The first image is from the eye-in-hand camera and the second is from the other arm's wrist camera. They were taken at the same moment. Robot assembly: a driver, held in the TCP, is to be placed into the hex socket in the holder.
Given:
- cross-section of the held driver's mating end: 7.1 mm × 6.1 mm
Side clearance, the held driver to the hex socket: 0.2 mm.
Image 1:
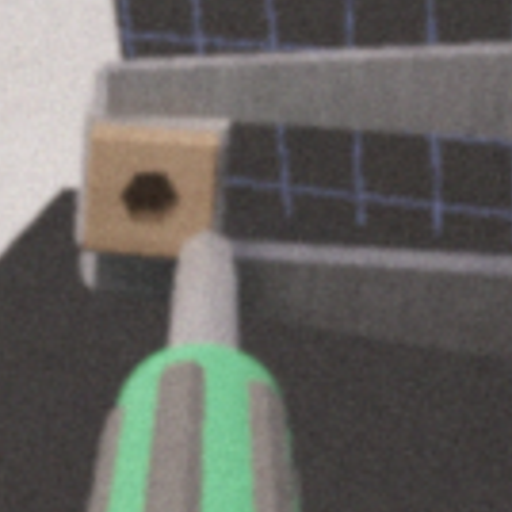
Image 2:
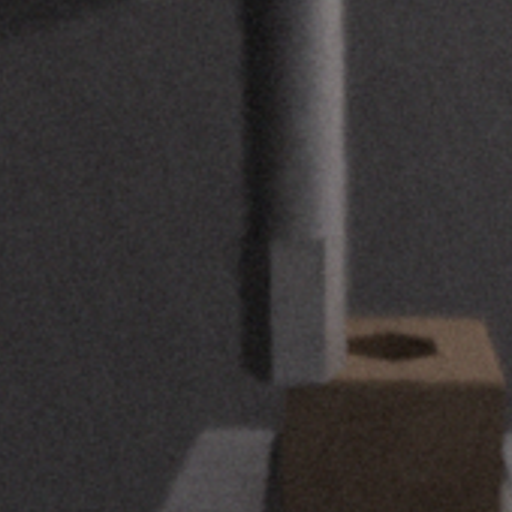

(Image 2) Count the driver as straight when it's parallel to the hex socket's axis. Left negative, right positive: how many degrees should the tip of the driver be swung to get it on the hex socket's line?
-2°
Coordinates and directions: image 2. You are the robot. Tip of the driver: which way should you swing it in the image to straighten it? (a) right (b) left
b
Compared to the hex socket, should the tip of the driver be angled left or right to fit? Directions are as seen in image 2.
Left.
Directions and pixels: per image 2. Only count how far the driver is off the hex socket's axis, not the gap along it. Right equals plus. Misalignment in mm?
-7 mm
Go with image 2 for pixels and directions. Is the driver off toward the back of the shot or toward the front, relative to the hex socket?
Toward the front
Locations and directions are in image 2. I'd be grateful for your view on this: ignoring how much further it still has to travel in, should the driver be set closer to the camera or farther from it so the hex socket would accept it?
farther
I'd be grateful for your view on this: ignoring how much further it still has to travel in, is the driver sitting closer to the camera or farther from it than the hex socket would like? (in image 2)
closer
